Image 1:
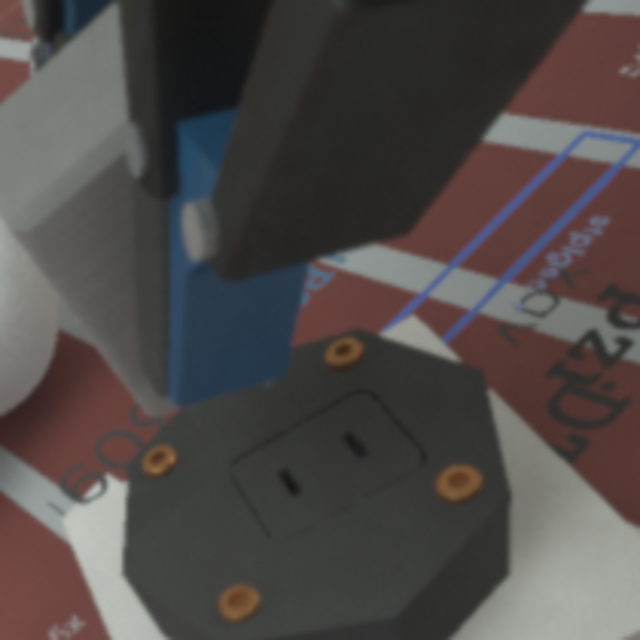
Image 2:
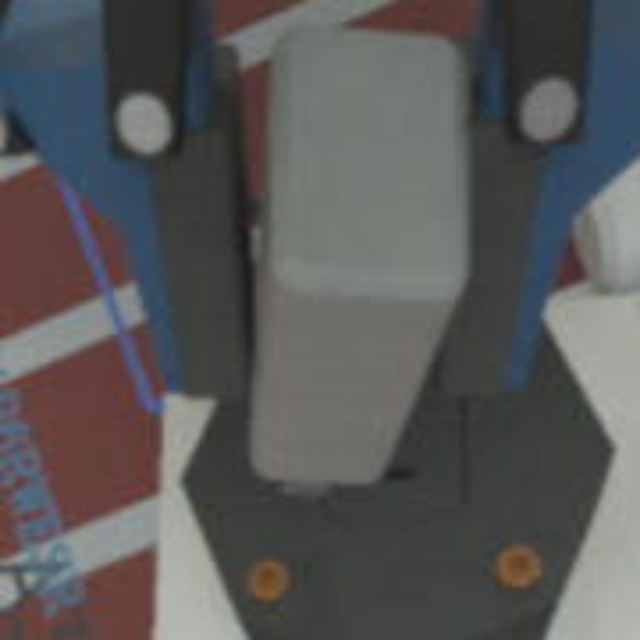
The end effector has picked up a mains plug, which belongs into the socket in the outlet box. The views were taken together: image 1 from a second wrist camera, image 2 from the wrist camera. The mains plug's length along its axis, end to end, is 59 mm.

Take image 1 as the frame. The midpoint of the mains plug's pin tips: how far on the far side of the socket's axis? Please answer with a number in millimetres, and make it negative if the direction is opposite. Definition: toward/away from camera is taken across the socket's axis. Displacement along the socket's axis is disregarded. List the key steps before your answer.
Image 1: tip at [229, 396], socket at [322, 463]
Image 2: tip at [306, 449], socket at [393, 438]
Let g be the gap along the axis, d the offset away from image 1's camera, and s the offset to the right in image 1
s ≈ -11.3 mm
In image 1 it looks 15.7 mm out along the axis: 0.69 g + 0.72 d + 0.04 s = 15.7
In image 2 it looks -13.1 mm across the axis (right is positive): -0.96 d + 0.27 s = -13.1
Solving: g = 12.5 mm, d = 10.5 mm
=> 10.5
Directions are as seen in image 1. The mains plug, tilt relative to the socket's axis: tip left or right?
right
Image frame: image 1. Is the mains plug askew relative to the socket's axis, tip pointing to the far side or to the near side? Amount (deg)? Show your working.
If it were straight, the mains plug would be seen about 50° from end-on
It's seen about 36° from end-on
Its tail end leans 50 - 36 = 14° to the near side, so its tip points to the far side
=> far side, 14 degrees
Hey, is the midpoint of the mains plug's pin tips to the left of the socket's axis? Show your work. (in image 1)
Tip at [229, 396], socket at [322, 463]
Gap along the axis ≈ 12.4 mm
Pushed straight in, it lands at [248, 446]
Its miss has a component of 65.5 px left
Scale that way ≈ 5.78 px/mm
Offset = 65.5 / 5.78 = 11.3 mm
=> yes
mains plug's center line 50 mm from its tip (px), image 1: [106, 171]
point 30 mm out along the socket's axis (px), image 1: [284, 321]
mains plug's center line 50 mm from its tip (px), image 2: [356, 221]
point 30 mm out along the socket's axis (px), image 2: [383, 306]
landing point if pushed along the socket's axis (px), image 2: [316, 493]
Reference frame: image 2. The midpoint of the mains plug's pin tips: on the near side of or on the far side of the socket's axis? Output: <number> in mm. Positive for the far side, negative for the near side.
-7.1
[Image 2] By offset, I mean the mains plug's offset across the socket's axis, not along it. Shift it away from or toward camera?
Away
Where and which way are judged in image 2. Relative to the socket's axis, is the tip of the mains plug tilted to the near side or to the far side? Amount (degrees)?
far side, 9 degrees
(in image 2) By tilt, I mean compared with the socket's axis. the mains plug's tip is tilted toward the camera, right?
no
